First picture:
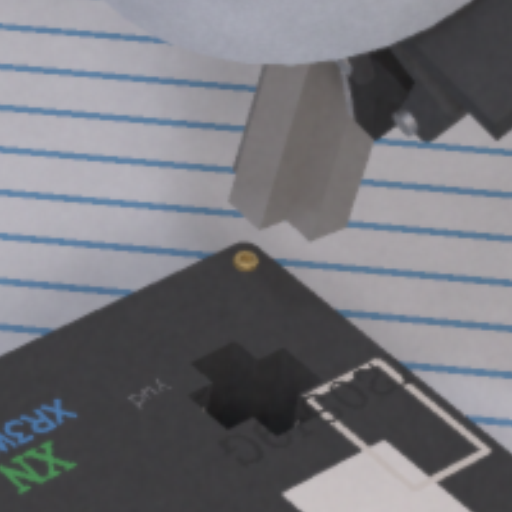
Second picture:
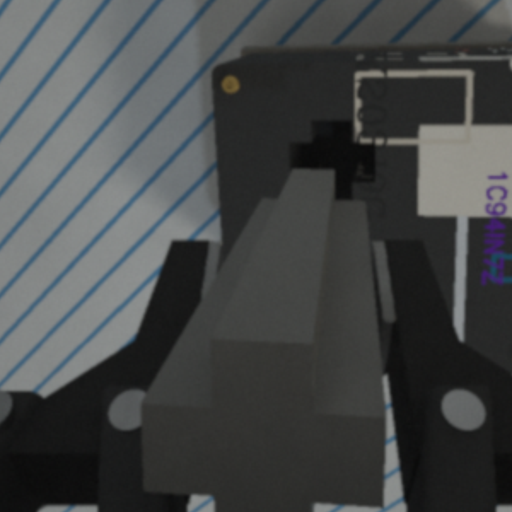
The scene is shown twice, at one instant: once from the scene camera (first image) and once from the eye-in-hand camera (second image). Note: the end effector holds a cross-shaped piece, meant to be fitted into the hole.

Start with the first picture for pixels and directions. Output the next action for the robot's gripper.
Swing the cross-shaped piece's back end 5° left, pivoting on its tip. Then slide it straight in.
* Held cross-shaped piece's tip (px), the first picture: (288, 198)
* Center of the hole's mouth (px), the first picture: (255, 388)
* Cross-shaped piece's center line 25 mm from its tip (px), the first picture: (324, 83)
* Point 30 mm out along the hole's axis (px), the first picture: (279, 261)
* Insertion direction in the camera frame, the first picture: [-0.07, 0.68, 0.73]
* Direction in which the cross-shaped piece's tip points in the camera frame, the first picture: [-0.16, 0.67, 0.73]
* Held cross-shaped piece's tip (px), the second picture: (313, 219)
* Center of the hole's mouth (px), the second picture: (332, 162)
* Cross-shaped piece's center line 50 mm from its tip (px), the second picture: (288, 331)
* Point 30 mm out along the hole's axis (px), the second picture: (320, 195)
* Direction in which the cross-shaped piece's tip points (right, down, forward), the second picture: [0.09, -0.17, 0.98]
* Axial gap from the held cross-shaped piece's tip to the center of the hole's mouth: 44.4 mm
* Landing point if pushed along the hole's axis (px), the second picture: (332, 165)
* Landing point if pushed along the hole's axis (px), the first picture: (252, 389)
